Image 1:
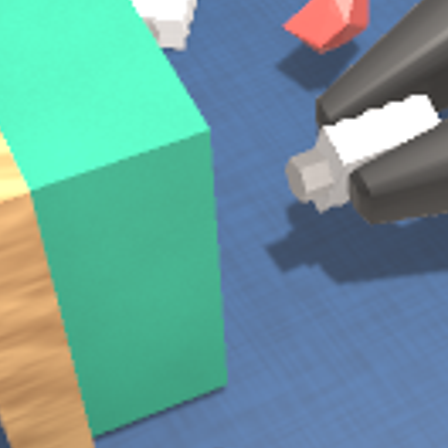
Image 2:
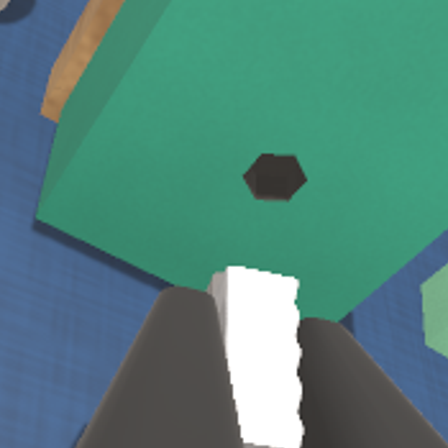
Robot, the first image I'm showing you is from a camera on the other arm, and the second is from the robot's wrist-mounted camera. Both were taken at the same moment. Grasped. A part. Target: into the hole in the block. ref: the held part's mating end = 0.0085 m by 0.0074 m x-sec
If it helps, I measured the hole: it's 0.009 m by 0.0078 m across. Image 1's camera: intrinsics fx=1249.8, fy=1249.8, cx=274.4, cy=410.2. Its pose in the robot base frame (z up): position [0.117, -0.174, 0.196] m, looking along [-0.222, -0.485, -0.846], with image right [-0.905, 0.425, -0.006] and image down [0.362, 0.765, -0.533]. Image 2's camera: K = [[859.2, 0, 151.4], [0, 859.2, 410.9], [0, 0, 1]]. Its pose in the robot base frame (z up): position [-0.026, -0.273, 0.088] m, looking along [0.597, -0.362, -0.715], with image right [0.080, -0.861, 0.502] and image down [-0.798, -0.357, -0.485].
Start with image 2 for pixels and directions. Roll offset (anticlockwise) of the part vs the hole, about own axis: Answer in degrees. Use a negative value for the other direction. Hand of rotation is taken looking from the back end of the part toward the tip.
17

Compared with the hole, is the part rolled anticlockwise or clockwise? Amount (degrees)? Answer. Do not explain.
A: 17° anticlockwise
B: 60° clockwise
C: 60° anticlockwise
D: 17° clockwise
A

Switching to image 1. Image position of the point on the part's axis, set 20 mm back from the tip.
x=390, y=146

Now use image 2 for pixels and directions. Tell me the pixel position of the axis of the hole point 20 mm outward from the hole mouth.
x=275, y=281

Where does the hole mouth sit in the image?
x=274, y=178

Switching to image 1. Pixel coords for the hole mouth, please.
x=165, y=200

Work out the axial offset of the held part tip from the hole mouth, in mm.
23.4 mm

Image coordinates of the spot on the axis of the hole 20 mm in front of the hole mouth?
x=267, y=164

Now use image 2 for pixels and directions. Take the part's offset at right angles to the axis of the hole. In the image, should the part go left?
No

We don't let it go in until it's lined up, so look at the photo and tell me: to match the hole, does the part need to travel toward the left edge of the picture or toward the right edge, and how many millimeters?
Toward the right edge, 4.6 mm

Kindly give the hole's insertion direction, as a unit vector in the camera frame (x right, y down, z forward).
[0.08, -0.80, 0.60]

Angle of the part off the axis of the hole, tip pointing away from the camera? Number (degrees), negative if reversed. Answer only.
-4

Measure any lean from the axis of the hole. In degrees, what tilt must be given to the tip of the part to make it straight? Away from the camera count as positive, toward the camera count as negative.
+4°

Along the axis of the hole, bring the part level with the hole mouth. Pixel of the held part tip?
x=241, y=167

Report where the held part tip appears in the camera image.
x=237, y=290

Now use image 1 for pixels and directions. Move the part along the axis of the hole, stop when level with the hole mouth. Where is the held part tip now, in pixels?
x=176, y=223

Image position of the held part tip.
x=295, y=180

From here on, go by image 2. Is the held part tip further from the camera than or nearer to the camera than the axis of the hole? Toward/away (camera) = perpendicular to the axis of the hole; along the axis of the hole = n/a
nearer

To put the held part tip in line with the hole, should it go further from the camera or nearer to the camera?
further
